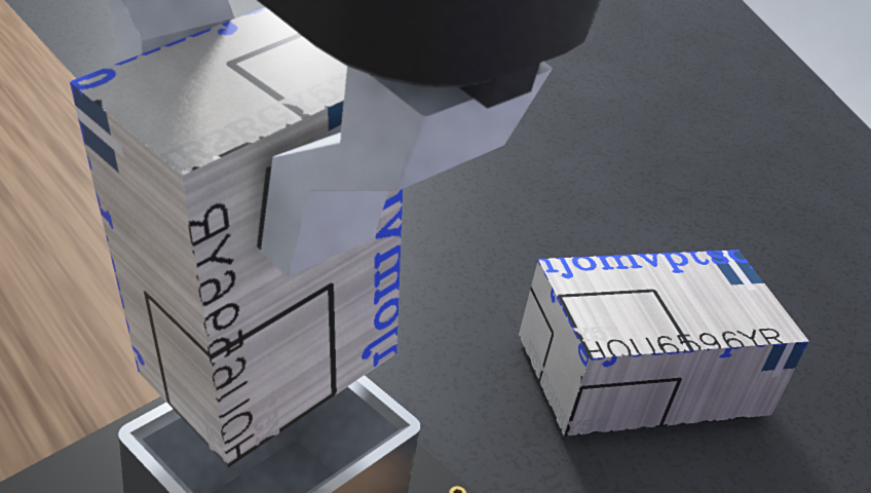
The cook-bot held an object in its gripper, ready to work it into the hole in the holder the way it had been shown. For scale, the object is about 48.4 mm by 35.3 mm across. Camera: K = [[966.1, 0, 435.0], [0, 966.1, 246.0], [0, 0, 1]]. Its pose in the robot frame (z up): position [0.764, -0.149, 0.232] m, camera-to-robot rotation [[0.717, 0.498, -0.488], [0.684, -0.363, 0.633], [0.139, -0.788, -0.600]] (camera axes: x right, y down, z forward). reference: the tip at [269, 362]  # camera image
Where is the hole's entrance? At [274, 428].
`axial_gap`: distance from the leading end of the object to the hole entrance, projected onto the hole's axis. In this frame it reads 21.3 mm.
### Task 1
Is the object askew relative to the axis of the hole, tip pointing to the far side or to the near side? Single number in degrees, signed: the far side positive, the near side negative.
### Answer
4.3
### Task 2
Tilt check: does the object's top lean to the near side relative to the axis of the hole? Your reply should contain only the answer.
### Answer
yes
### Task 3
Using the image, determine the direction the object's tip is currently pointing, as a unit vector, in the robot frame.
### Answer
[0.01, 0.12, -0.99]
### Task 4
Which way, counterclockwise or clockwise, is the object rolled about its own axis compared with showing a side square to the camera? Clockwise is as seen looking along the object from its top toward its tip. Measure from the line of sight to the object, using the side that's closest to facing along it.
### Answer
counterclockwise
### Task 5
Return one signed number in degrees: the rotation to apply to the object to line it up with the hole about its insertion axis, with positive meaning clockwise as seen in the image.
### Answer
-1.6
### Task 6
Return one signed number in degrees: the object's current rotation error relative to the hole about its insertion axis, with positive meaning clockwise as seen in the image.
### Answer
1.6
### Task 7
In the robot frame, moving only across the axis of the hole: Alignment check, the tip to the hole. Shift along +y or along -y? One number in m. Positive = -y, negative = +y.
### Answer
0.000
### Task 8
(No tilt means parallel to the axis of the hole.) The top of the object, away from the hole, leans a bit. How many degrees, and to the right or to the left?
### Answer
5.4° to the left
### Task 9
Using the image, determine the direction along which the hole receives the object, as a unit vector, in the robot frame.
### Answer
[0.00, 0.00, -1.00]
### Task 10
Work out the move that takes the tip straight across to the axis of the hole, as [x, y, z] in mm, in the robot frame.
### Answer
[2.4, 0.5, 0.0]
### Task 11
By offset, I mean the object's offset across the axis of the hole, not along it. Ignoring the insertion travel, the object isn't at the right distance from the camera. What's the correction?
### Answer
Bring it closer to the camera.
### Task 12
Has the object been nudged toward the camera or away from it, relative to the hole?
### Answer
Away from it
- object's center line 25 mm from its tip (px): [262, 286]
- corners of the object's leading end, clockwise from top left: [138, 372], [304, 276], [396, 353], [228, 467]
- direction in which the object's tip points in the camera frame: [-0.05, 0.74, 0.67]
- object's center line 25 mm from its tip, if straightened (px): [273, 281]
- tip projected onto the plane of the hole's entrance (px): [266, 424]
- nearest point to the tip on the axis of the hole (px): [277, 367]
